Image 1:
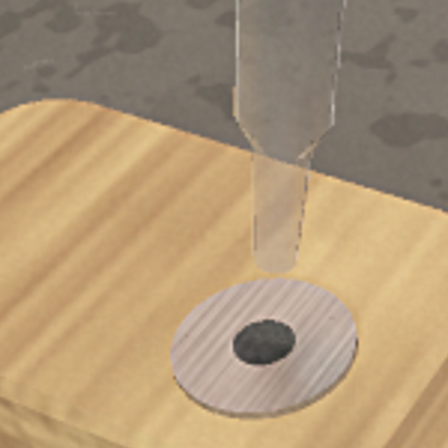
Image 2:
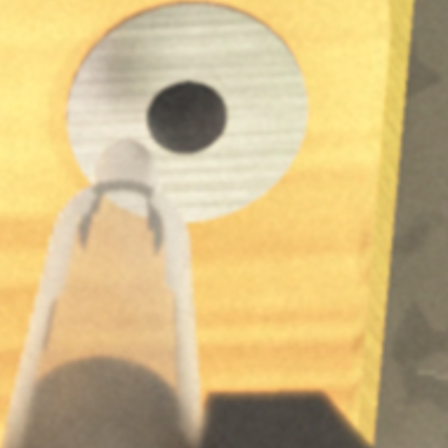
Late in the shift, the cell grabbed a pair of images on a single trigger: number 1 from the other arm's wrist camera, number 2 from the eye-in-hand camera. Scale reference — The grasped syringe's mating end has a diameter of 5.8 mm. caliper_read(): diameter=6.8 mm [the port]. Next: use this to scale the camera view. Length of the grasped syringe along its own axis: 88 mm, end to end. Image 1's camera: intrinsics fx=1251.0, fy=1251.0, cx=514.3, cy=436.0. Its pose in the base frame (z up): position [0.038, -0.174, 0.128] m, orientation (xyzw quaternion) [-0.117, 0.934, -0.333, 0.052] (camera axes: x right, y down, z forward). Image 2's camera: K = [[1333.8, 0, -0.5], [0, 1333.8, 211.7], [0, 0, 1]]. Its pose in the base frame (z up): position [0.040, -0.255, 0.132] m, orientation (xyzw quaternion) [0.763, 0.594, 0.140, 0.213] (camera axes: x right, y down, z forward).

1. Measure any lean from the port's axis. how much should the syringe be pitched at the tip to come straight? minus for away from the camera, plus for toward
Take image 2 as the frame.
+12.2°

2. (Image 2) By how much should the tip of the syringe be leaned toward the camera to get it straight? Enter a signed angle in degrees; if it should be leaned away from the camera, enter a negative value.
12.2°

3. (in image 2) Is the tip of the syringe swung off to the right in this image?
Yes.

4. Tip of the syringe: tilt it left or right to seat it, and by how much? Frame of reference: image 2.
Left by 2.1°

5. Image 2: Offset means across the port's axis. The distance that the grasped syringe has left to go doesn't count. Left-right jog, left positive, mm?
-5 mm

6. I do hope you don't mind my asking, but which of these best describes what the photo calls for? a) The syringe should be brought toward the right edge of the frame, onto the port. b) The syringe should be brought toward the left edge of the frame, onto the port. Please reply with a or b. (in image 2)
a
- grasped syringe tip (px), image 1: x=275, y=257
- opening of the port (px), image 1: x=263, y=342
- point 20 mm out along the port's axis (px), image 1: x=227, y=195
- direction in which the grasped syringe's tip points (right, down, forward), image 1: [-0.19, 0.60, 0.78]
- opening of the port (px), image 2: x=186, y=118
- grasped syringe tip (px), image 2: x=126, y=167
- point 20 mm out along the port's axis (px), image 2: x=210, y=241
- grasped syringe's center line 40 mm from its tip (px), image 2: x=107, y=386
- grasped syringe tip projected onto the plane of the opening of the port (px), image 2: x=122, y=125
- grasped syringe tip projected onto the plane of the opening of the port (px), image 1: x=287, y=309

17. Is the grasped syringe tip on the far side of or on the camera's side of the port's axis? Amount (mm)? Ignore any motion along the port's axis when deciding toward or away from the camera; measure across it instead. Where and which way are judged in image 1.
far side, 4 mm

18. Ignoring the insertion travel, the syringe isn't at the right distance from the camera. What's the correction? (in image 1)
Bring it closer to the camera.

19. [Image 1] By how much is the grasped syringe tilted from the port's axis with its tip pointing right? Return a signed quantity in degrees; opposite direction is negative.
-11.2
